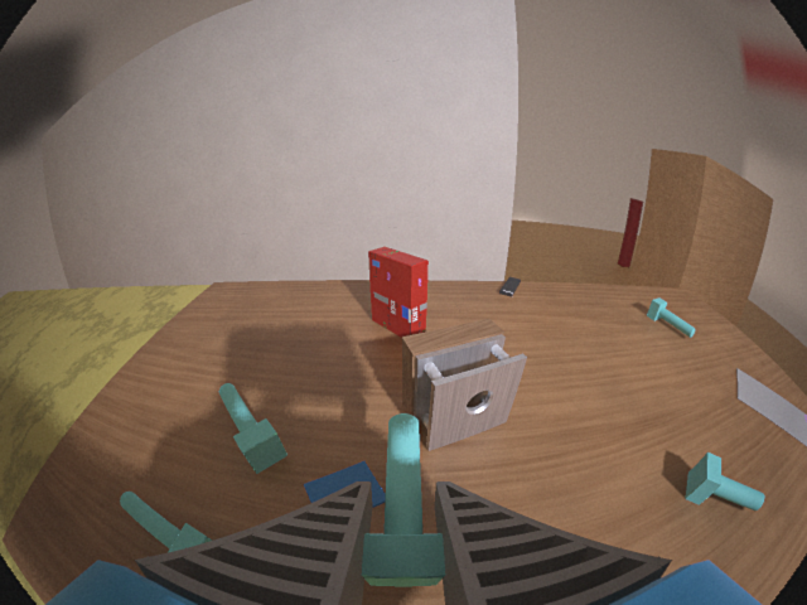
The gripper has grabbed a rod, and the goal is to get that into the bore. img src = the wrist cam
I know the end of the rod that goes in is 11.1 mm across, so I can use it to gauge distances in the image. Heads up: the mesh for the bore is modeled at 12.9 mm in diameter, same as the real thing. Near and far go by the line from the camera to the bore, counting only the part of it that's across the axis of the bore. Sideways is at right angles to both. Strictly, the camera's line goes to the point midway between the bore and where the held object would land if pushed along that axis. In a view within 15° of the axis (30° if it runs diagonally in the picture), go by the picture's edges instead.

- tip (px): (403, 421)
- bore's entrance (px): (479, 402)
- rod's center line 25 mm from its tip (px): (403, 479)
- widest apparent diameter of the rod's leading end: 24 px
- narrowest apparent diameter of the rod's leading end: 15 px
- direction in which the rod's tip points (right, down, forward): [0.00, -0.48, 0.88]
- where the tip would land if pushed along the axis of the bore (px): (397, 407)

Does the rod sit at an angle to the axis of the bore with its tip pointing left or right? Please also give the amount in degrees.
18 degrees right

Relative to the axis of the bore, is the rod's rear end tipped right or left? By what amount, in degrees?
18 degrees left

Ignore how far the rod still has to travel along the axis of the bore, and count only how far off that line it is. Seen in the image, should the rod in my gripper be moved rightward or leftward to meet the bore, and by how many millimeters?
Rightward, 30.8 mm

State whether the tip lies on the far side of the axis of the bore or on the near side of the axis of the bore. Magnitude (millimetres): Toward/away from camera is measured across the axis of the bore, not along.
29.1 mm to the near side

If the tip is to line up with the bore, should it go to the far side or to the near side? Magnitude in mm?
29.1 mm to the far side
